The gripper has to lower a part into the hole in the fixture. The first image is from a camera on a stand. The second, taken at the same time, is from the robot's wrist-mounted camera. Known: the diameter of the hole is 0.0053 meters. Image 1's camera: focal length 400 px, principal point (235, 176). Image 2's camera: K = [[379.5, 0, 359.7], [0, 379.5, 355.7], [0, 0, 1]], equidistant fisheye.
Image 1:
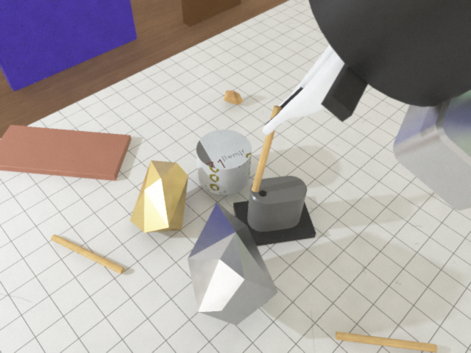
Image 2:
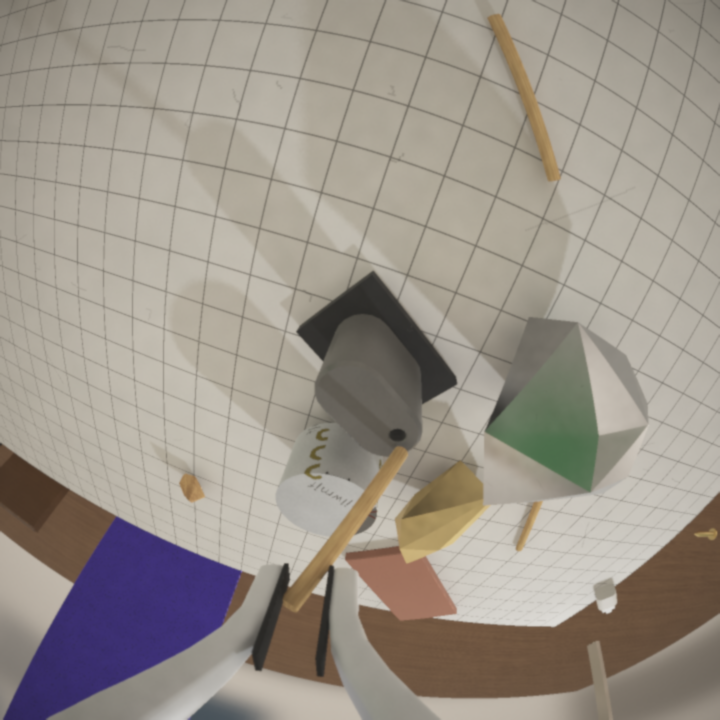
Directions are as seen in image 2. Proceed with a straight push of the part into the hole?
Not yet. Swing the part's tail end 22° to the right, pivoting on its tip. Move the part 1.4 mm to the left and 5.2 mm nearer to the camera. Then push it straight in.
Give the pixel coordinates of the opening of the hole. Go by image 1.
(262, 193)
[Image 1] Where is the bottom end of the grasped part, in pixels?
(254, 190)
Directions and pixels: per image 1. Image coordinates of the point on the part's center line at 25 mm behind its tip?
(264, 156)
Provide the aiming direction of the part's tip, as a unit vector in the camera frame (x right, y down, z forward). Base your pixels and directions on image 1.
[-0.20, 0.85, 0.49]
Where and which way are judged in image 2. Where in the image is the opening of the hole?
(397, 436)
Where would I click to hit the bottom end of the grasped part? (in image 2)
(401, 452)
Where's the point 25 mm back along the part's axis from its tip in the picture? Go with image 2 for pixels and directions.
(362, 508)
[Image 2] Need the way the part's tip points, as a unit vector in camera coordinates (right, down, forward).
[0.48, -0.42, 0.76]
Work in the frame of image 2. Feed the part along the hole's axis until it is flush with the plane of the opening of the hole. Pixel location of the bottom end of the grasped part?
(401, 448)
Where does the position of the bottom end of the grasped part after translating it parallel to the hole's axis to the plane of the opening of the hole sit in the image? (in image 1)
(254, 191)
